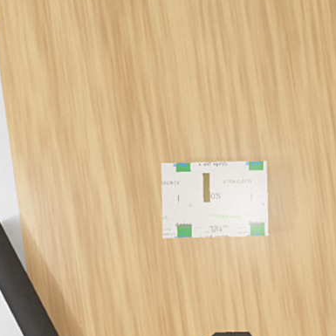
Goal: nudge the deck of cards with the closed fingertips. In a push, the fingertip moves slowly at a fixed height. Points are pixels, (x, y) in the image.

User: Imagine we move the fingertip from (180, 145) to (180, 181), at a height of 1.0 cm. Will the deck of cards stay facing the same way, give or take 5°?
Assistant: No
